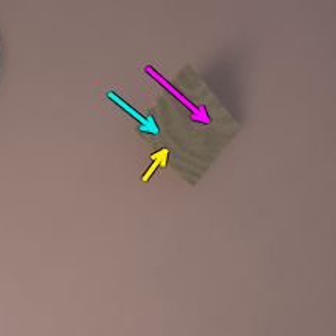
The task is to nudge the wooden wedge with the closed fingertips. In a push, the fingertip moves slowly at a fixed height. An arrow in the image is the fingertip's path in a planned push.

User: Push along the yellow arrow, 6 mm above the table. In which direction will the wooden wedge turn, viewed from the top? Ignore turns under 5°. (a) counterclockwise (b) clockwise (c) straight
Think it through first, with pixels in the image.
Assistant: The push goes from (144, 179) to (165, 151).
In the image, it goes mostly up.
The center of mass is at (181, 123).
The push's line passes through the center of mass.
Pushing up, through the center of mass, slides it with almost no turn.
Answer: c
